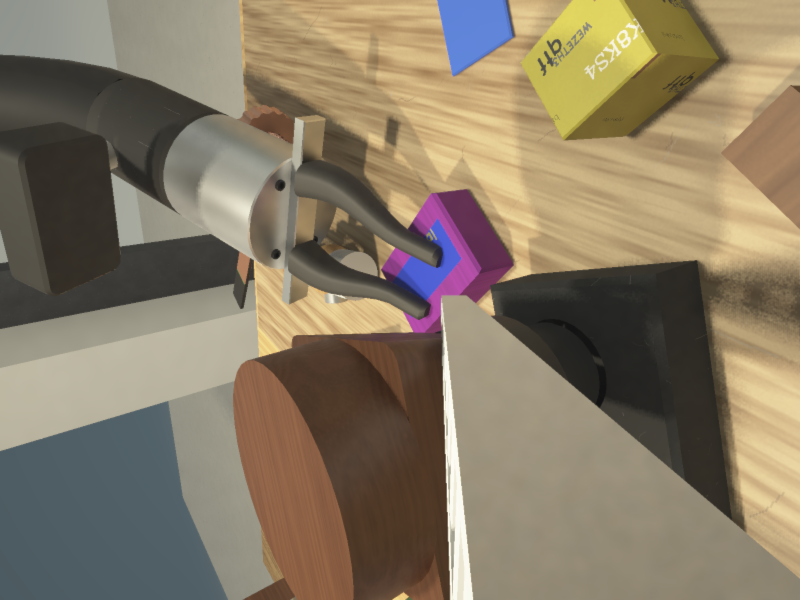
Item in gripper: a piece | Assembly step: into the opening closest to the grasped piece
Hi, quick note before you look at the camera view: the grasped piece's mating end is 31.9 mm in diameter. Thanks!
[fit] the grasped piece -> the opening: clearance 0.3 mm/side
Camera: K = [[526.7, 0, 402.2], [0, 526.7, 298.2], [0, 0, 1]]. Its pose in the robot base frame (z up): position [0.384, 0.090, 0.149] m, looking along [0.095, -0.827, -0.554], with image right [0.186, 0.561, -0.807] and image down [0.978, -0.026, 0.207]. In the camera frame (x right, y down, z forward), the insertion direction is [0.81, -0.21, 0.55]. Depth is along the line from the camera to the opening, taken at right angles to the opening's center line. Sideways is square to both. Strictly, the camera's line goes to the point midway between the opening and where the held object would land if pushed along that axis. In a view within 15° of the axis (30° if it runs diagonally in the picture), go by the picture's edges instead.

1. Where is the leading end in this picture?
(556, 371)
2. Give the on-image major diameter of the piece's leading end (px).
101
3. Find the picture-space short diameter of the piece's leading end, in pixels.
72
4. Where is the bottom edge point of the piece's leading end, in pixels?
(579, 417)
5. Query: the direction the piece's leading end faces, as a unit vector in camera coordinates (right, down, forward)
[0.81, -0.21, 0.55]
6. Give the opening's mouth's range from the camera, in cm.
17.2 cm
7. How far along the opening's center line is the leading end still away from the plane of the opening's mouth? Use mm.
1.8 mm
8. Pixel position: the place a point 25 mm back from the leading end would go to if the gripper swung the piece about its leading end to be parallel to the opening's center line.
(498, 396)
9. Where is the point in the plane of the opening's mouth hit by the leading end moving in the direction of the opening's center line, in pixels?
(559, 369)
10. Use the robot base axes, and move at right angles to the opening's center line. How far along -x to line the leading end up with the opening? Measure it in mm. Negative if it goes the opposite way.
0.0
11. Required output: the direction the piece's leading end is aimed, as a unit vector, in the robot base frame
[0.00, 0.00, -1.00]
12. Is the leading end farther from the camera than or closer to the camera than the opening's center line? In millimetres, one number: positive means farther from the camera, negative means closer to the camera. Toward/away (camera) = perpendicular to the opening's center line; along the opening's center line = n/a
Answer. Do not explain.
0.0
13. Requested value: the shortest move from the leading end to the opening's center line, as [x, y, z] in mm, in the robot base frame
[0.0, 0.0, 0.0]
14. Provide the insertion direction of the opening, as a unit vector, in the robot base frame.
[0.00, 0.00, -1.00]
